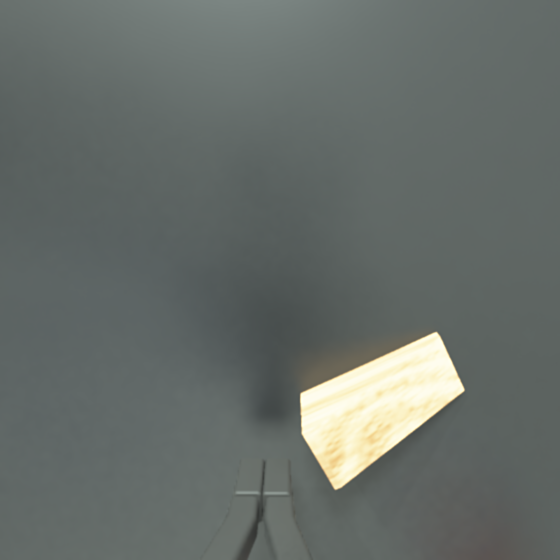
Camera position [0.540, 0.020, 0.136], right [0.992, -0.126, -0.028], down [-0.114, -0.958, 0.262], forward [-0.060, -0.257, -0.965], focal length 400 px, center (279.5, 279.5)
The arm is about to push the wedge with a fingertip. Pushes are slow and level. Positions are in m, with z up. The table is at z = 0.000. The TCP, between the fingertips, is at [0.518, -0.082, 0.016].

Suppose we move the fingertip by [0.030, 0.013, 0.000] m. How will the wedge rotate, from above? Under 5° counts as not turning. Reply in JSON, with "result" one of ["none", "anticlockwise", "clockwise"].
{"result": "none"}

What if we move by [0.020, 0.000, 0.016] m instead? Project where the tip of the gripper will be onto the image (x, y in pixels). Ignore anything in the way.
[324, 503]

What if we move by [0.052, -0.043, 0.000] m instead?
[417, 555]
